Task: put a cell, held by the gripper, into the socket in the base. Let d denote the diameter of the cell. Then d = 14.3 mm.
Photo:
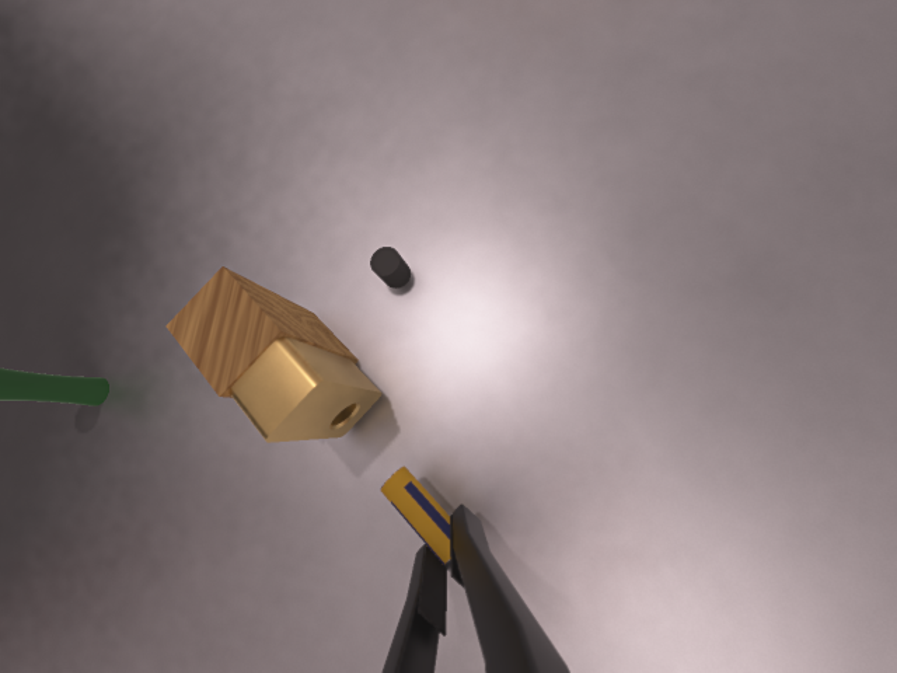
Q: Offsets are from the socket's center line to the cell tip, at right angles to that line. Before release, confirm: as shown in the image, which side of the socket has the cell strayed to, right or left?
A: Left

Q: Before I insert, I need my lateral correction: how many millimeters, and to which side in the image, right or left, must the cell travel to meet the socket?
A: 2.3 mm, right

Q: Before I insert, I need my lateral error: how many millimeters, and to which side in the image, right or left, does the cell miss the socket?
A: 2.3 mm, left
